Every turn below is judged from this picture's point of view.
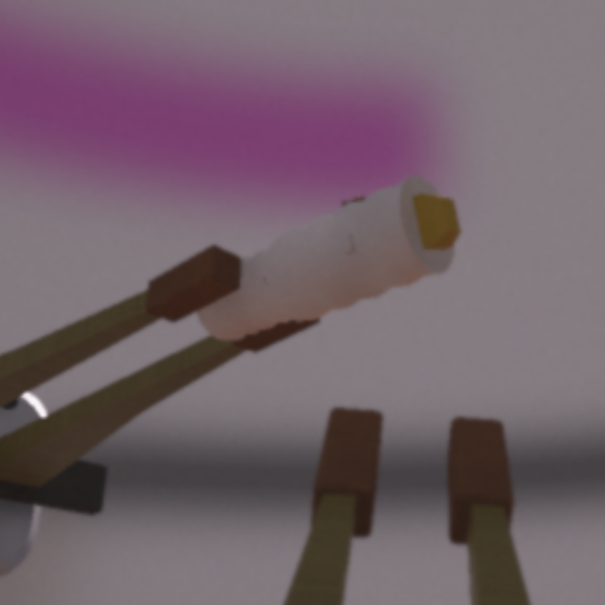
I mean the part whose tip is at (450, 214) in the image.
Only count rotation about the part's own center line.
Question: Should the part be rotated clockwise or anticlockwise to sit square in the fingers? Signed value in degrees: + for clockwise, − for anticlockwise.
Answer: 20
